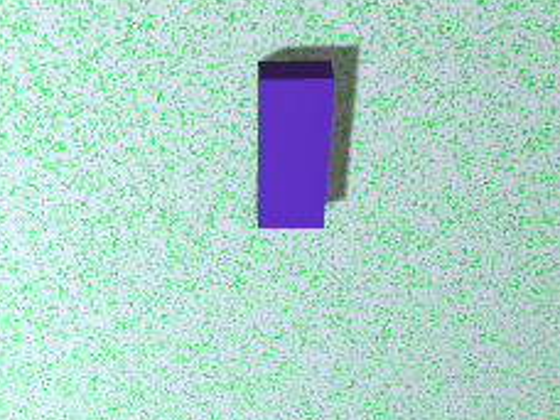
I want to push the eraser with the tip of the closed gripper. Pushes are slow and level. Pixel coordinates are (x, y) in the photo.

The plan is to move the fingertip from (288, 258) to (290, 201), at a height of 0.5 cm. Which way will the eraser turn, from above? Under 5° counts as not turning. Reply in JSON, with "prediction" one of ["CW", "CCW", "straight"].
{"prediction": "straight"}
